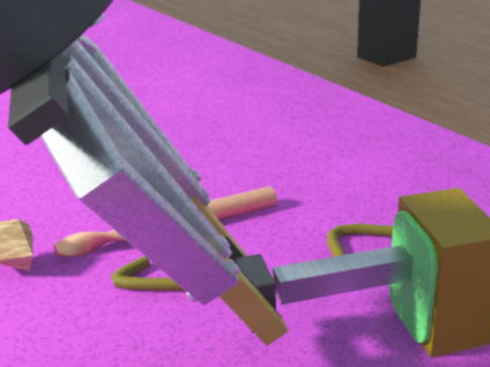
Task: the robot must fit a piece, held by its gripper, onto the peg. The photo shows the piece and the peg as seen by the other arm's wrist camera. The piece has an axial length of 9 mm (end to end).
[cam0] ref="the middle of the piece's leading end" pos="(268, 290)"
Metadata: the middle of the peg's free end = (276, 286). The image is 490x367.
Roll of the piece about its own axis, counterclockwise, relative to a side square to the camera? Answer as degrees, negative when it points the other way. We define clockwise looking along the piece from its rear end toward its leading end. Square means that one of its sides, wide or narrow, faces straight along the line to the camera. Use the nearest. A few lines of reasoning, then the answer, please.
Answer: Across its leading end, its midline runs from (267, 267) to (269, 313)
Square to the camera, that would run from (263, 262) to (274, 318)
So it's rolled about 36° clockwise
Answer: -36

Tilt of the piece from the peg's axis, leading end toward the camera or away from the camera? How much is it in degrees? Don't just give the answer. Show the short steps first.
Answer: If it were straight, the piece would be seen about 79° from end-on
It's seen about 79° from end-on
Its rear end leans 79 - 79 = 0°
Answer: 0°

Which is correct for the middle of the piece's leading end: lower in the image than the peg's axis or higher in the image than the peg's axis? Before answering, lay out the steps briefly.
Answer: Leading end at (268, 290), peg at (276, 286)
Gap along the axis ≈ 3.1 mm
Pushed straight on, it lands at (276, 289)
Its miss has a component of 3.1 px down in the image
Scale that way ≈ 2.68 px/mm
Offset = 3.1 / 2.68 = 1.2 mm
Answer: lower

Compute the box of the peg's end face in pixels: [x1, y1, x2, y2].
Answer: [272, 267, 280, 305]

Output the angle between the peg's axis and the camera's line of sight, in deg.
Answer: 78°

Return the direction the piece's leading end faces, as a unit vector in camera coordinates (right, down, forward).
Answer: [0.93, -0.17, 0.32]

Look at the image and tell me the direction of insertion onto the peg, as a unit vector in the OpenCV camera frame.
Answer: [0.93, -0.17, 0.32]

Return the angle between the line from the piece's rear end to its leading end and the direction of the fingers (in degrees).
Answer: 60°
